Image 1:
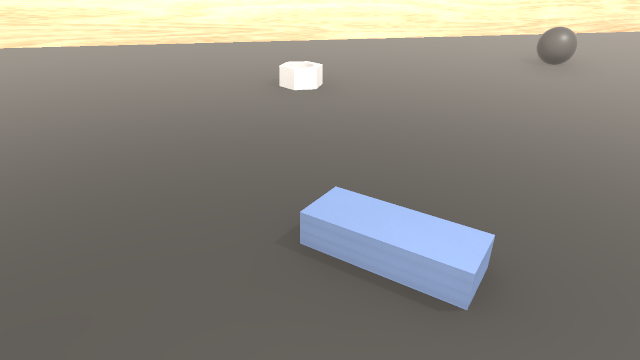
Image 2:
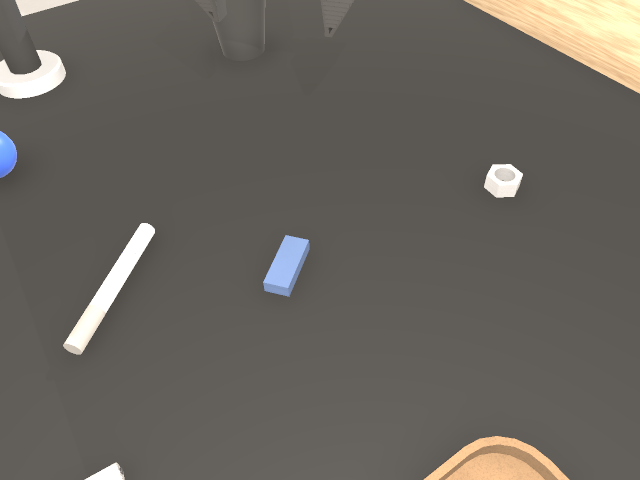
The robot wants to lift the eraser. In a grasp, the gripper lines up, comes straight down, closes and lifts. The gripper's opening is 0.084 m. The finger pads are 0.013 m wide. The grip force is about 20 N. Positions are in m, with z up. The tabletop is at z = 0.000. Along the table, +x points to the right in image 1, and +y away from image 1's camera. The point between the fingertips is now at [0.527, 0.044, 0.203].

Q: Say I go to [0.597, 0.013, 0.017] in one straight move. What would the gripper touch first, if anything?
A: Nothing
